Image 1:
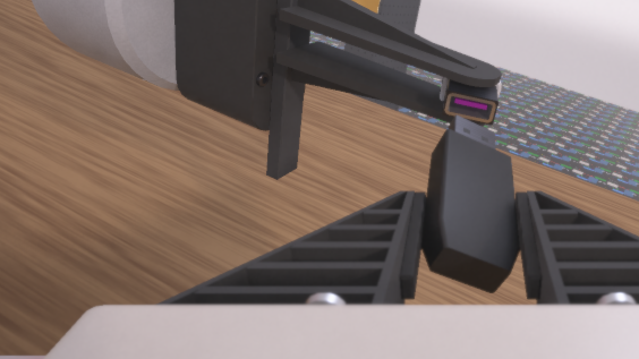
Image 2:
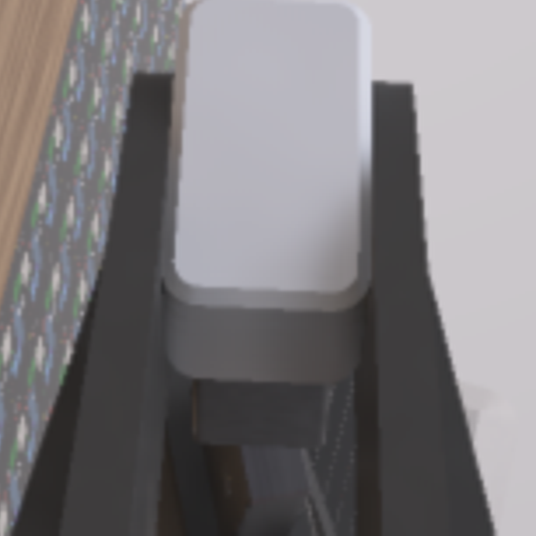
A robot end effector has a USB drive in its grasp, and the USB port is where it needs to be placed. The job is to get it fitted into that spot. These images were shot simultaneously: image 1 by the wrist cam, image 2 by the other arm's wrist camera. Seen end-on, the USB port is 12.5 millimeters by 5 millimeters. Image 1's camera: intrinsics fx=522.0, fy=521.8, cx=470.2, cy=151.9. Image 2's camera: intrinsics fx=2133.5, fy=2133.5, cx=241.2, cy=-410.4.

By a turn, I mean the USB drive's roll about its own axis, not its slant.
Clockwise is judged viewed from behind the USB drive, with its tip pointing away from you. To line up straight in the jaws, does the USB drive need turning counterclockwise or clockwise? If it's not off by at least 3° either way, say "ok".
Counterclockwise
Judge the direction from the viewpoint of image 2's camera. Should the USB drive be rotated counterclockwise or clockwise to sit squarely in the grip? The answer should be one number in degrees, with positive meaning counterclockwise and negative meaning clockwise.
-28
